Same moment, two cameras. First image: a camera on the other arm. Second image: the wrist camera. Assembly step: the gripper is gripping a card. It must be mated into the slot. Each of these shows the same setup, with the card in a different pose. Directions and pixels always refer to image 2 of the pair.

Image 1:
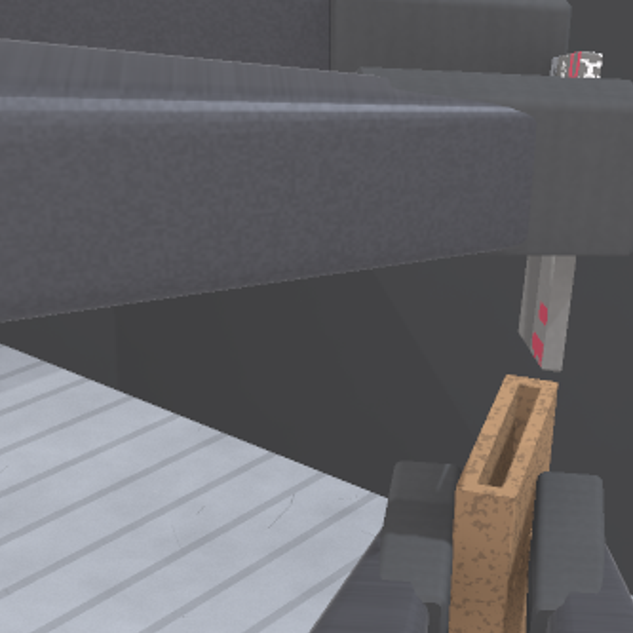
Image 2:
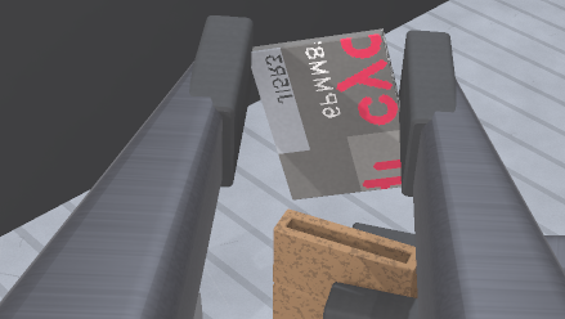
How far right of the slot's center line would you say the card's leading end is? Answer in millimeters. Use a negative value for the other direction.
0.8

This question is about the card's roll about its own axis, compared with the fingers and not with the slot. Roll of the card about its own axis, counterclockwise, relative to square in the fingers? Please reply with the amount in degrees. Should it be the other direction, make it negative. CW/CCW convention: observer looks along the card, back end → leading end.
-8

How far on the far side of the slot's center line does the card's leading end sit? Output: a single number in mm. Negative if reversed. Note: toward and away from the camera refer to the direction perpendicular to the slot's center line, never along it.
2.1

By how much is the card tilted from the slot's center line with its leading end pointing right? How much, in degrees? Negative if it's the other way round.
16
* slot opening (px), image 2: (348, 239)
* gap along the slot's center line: 10.6 mm

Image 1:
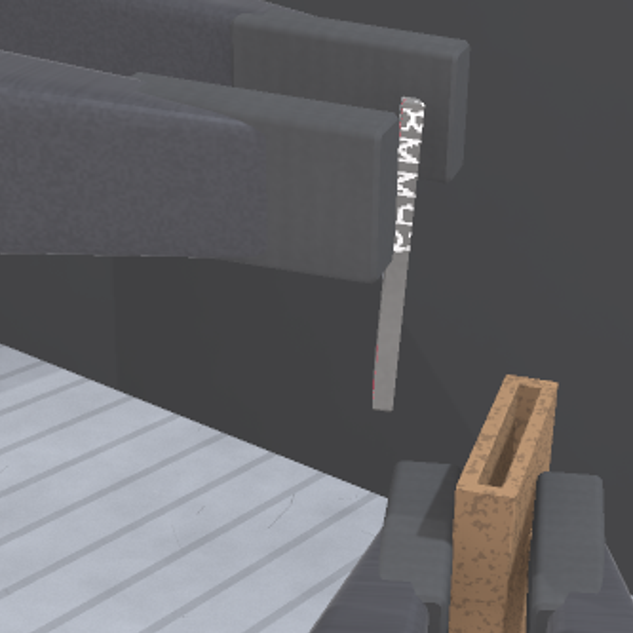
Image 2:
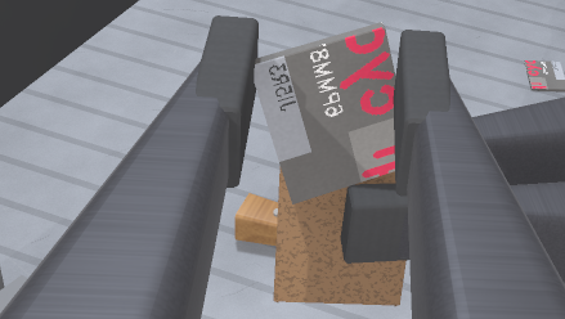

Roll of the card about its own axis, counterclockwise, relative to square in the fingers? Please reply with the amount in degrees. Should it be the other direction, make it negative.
14

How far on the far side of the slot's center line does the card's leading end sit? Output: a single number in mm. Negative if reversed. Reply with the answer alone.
-14.9

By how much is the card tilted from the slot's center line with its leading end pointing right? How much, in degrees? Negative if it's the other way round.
16
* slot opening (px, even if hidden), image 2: (352, 145)
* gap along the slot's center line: 3.3 mm

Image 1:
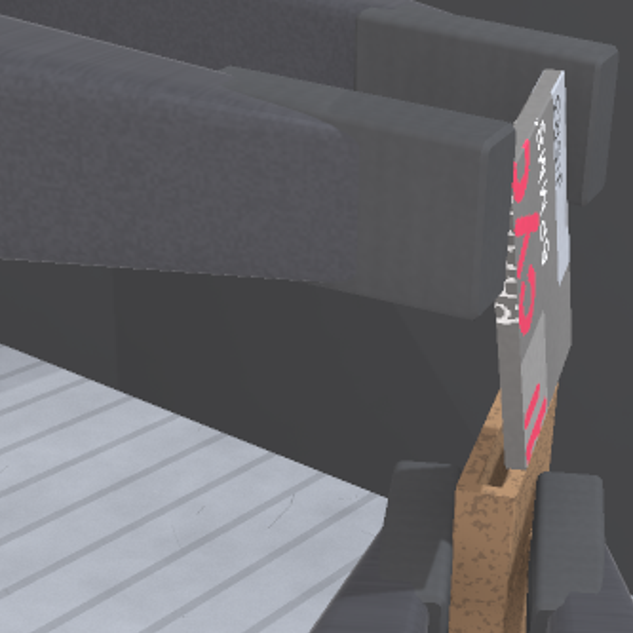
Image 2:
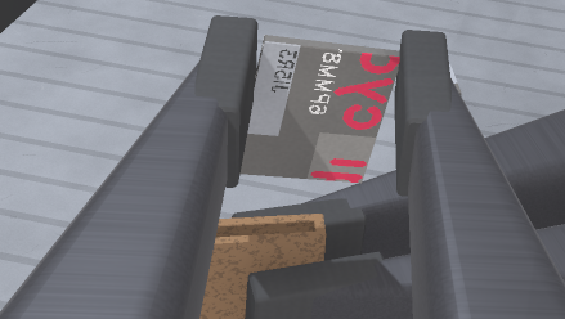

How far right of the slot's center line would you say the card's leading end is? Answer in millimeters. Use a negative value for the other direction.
8.9

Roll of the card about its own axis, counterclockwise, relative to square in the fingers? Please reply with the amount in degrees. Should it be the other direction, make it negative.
6

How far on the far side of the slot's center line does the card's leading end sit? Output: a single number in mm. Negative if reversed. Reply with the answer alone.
5.1

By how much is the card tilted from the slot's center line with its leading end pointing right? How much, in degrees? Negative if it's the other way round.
-8
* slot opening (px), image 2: (249, 229)
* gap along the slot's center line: 9.2 mm

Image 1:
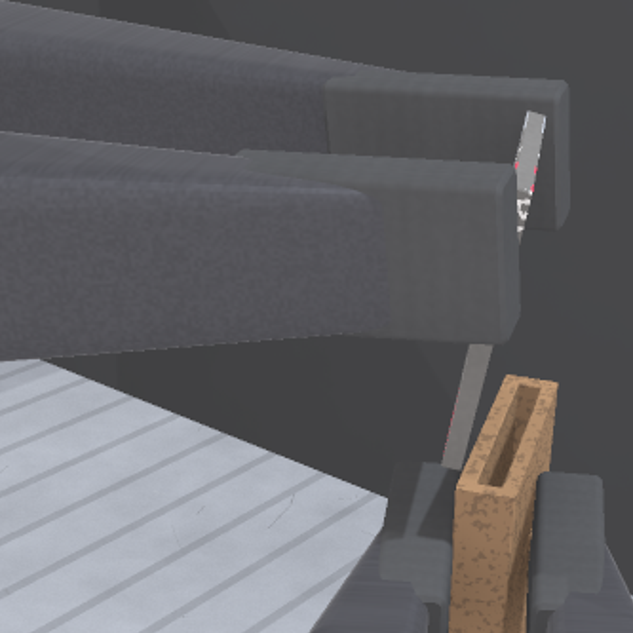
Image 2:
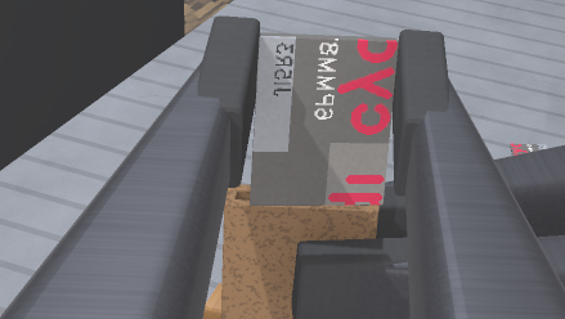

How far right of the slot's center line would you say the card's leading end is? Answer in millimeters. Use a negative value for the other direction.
2.6

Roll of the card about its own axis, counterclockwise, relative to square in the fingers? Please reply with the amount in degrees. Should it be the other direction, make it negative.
7

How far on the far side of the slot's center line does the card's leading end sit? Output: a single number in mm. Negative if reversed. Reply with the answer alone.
-5.2

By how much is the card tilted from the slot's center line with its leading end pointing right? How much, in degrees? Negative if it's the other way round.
0
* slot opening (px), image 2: (303, 197)
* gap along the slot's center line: 2.7 mm

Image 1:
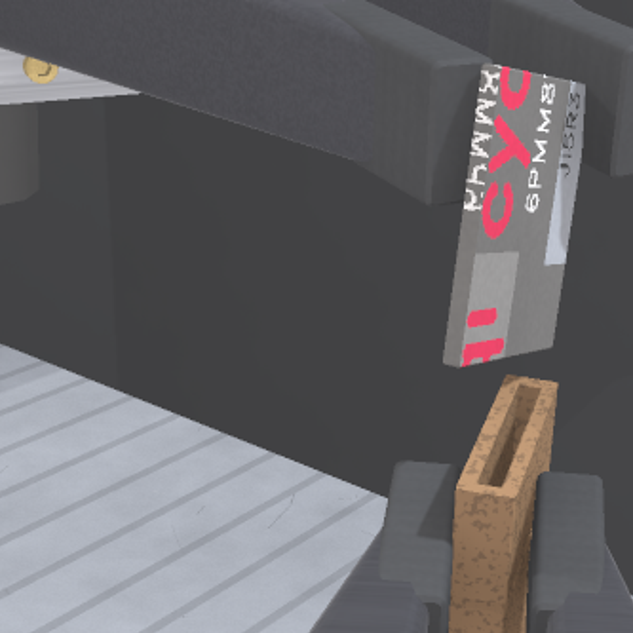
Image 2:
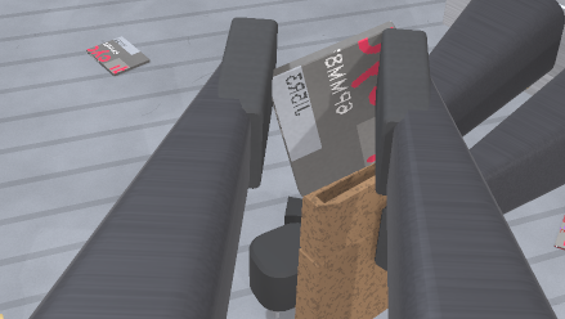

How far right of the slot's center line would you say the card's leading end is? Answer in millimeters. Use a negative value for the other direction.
-2.1

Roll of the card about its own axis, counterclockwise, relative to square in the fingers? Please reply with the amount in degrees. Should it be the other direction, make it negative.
26

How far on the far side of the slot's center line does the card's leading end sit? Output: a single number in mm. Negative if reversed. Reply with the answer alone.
-6.1

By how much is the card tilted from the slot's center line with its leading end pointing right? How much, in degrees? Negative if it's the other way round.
12
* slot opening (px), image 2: (367, 172)
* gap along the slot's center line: 6.5 mm

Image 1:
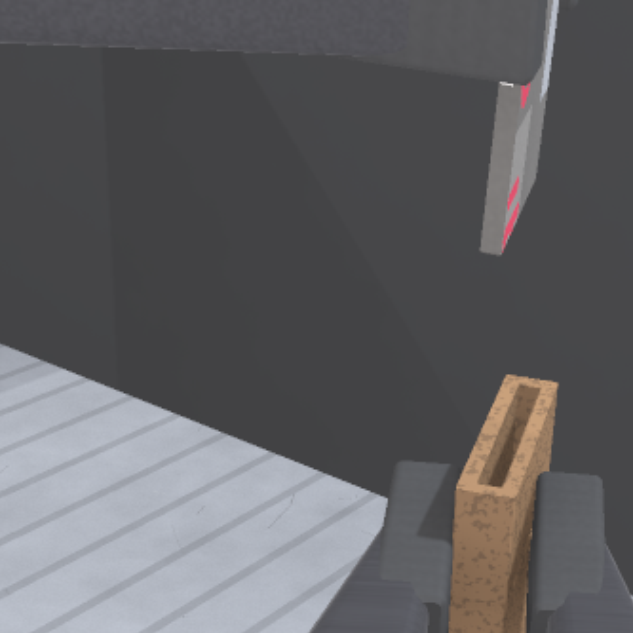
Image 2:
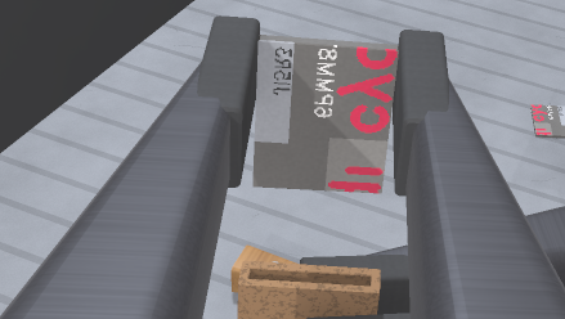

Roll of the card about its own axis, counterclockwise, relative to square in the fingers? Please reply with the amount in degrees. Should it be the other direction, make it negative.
0

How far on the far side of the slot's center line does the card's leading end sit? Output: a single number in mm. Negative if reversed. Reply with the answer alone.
-2.1

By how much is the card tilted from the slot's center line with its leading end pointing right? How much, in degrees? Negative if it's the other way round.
0
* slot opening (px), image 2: (310, 276)
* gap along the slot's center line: 26.1 mm
